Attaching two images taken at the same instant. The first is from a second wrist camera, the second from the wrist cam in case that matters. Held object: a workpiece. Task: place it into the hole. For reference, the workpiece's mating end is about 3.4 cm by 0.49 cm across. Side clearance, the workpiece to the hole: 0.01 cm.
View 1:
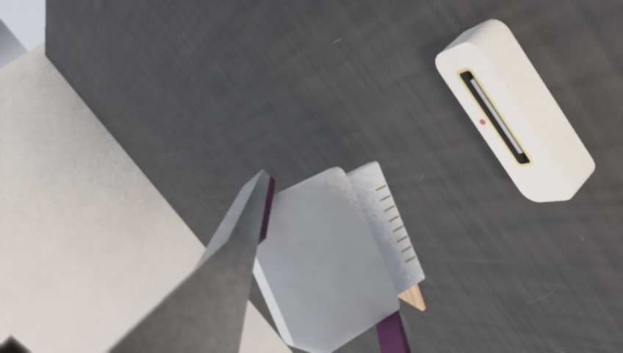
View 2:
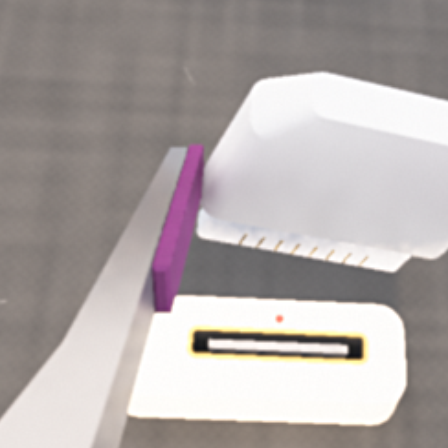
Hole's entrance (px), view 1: (495, 118)
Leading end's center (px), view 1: (397, 220)
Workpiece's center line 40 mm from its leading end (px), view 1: (269, 290)
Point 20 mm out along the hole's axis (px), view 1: (454, 159)
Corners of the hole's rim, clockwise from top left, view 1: (458, 73), (469, 69), (531, 162), (519, 164)
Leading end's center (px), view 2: (299, 241)
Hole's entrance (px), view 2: (278, 344)
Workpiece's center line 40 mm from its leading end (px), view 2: (407, 117)
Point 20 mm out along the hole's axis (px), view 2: (286, 303)
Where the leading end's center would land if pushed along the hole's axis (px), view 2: (278, 350)
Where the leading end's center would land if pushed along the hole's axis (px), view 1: (497, 117)
